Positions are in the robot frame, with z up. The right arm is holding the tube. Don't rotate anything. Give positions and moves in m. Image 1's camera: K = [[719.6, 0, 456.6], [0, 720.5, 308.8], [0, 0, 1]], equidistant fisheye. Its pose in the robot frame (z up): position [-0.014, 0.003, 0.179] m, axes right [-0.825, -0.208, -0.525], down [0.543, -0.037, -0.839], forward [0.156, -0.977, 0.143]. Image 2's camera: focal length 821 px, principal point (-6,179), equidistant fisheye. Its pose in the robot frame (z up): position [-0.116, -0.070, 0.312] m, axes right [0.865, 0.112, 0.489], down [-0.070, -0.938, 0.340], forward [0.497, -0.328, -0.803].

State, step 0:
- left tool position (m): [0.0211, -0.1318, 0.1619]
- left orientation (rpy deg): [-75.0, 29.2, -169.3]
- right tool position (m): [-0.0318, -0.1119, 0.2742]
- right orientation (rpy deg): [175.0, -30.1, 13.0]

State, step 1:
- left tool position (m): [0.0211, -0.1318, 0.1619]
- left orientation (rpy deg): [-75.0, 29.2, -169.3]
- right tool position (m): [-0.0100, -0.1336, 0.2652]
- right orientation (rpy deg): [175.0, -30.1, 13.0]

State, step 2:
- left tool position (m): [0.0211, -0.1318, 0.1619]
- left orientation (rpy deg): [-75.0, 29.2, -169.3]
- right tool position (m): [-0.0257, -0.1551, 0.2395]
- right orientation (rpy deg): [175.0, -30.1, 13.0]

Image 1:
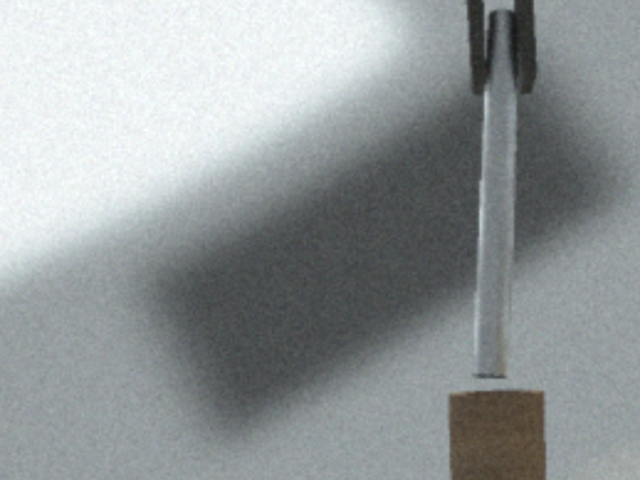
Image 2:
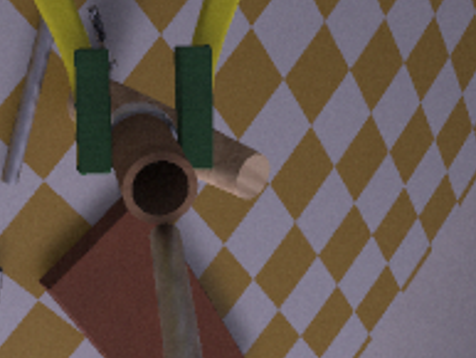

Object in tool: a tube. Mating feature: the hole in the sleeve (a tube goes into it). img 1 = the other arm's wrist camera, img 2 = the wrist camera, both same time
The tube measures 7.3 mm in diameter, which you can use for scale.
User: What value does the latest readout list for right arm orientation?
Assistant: [175.0, -30.1, 13.0]

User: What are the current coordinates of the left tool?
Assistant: [0.0211, -0.1318, 0.1619]
